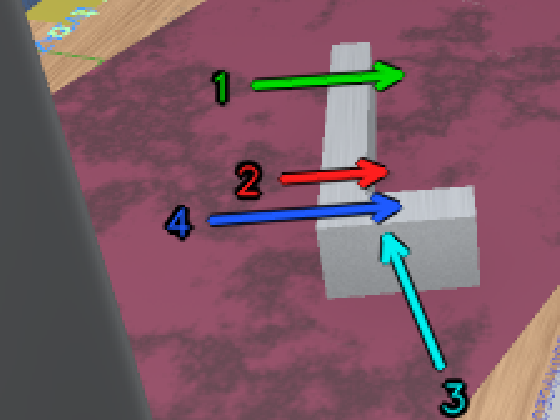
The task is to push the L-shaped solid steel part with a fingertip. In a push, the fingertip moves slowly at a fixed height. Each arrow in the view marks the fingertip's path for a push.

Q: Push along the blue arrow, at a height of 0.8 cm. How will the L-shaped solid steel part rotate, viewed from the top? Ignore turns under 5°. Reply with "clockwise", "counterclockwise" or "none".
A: counterclockwise

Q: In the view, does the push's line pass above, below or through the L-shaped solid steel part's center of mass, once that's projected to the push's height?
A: Below it

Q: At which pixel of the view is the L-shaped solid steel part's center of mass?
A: (366, 176)

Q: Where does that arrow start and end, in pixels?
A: From (212, 220) to (396, 206)
